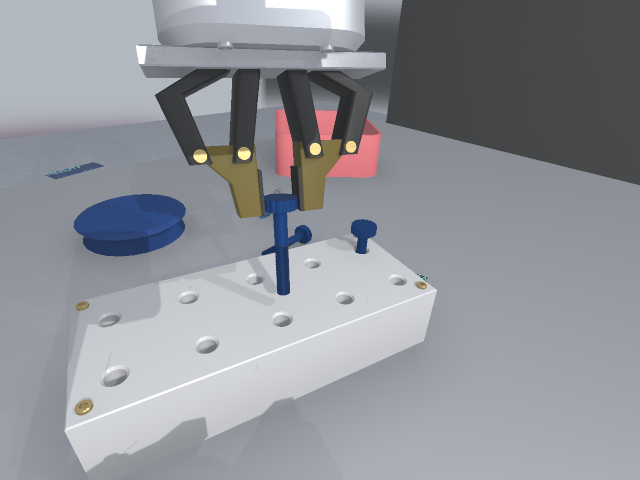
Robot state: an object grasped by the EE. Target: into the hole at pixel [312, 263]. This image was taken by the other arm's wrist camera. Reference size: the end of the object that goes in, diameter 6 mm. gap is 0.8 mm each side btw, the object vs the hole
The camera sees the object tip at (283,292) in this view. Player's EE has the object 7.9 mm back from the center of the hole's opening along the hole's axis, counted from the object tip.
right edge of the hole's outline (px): (319,263)
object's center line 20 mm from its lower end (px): (281,250)
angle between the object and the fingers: 5°
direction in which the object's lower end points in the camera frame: [0.01, 0.94, 0.35]
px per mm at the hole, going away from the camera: 1.0
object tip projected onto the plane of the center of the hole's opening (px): (283,306)

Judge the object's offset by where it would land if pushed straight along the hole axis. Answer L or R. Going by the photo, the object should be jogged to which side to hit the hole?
R

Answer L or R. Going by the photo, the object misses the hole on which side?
L

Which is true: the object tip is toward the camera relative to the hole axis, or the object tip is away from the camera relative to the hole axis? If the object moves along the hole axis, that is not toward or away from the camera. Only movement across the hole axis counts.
toward

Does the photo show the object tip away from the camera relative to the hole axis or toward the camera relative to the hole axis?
toward

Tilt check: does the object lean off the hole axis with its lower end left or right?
right

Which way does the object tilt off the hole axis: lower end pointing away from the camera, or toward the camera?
toward

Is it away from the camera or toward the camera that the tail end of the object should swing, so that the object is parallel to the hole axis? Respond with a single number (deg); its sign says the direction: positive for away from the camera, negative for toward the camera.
-10
